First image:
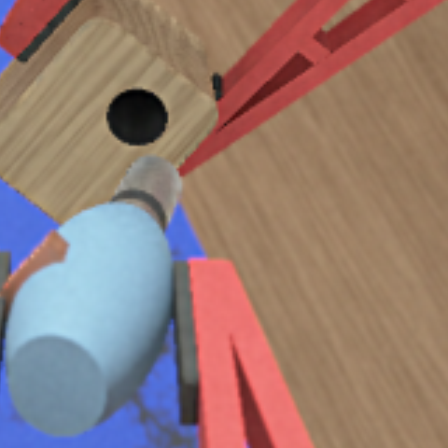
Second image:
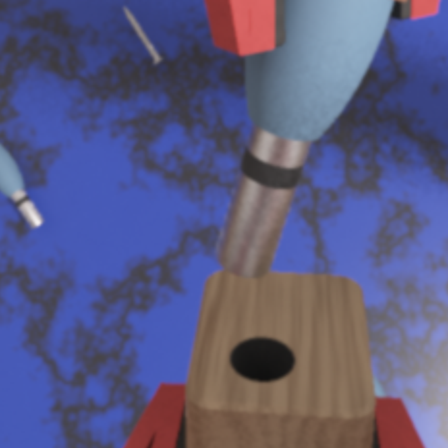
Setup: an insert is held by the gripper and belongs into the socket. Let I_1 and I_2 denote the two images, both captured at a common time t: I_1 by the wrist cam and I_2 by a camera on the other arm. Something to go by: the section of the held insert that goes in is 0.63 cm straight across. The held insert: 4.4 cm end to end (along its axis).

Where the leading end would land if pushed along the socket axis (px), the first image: (150, 132)
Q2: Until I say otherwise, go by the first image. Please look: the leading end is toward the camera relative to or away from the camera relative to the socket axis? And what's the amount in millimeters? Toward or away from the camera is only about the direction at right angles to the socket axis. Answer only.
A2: 2.0 mm away
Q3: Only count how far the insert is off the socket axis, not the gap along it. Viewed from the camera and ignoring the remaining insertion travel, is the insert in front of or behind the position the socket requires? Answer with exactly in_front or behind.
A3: behind
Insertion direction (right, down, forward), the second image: [-0.01, 0.94, 0.33]
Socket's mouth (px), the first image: (137, 117)
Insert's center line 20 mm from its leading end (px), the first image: (118, 255)
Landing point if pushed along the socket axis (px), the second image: (241, 354)
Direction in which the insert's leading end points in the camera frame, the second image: [-0.25, 0.91, 0.32]
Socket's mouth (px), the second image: (262, 358)
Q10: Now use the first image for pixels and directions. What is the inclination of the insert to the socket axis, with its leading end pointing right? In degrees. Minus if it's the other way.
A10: 11
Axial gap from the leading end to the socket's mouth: 12.4 mm
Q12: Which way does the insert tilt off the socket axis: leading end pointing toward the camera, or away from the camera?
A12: Away
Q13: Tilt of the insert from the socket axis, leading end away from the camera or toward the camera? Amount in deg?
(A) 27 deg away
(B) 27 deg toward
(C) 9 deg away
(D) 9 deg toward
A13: C
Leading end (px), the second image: (242, 260)
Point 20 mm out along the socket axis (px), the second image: (266, 202)
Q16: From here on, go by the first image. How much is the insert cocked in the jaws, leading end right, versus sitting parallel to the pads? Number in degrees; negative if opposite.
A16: 12
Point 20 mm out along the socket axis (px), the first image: (141, 201)
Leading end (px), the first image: (153, 182)
